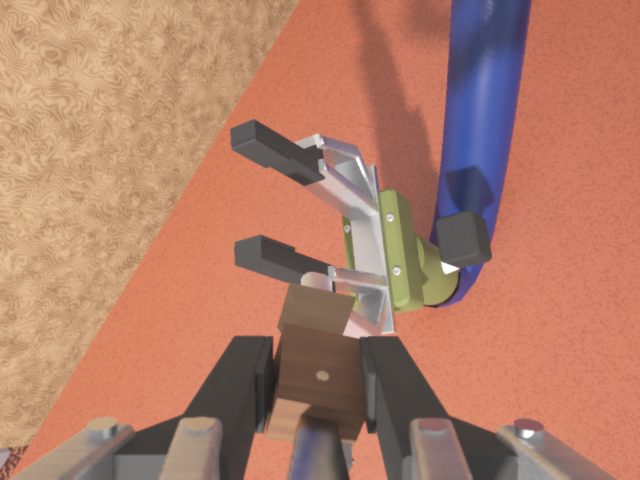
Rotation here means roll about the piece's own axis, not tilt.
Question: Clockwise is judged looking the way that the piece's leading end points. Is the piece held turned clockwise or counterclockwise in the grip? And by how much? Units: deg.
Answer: Clockwise, 14 degrees
